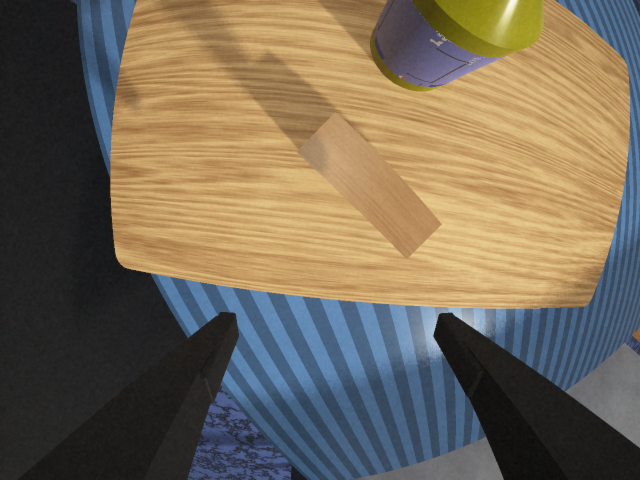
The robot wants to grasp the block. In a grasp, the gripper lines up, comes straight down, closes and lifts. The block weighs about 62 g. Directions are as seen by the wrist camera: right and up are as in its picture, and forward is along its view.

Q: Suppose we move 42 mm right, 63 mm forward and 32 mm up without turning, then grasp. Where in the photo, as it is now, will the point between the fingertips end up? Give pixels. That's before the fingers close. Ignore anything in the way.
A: [399, 244]

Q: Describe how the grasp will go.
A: It slips out as the fingers close.

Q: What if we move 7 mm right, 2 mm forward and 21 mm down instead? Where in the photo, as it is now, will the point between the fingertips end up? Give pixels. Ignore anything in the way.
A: [356, 374]

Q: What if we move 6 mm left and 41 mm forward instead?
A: [322, 305]

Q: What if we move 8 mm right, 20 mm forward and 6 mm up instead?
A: [353, 301]

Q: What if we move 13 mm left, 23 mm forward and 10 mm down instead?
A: [308, 332]

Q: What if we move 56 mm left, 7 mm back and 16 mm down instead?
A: [200, 365]

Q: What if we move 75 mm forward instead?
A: [331, 293]

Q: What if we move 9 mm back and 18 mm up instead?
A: [342, 288]

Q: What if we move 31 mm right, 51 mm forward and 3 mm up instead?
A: [385, 294]
